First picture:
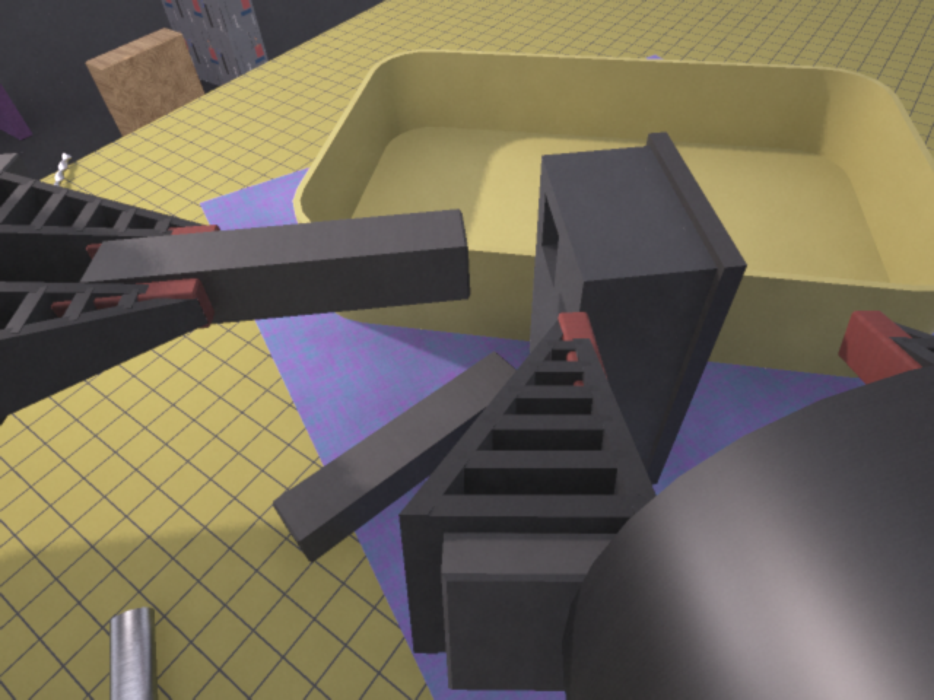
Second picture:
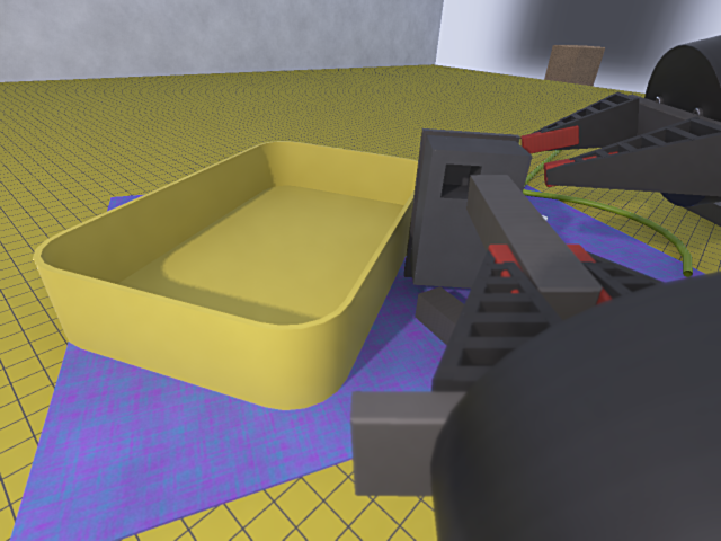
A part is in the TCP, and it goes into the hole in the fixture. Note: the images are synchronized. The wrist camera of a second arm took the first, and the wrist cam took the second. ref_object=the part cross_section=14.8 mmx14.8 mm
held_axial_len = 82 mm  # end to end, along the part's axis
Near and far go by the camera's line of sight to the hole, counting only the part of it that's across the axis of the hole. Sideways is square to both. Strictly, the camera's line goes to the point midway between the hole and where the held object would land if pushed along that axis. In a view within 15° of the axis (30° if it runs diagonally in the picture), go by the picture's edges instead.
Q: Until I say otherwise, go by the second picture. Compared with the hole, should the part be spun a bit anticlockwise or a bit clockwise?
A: clockwise
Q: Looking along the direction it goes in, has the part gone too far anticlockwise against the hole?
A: Yes
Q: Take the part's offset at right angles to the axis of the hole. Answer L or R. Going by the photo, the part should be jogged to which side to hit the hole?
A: L
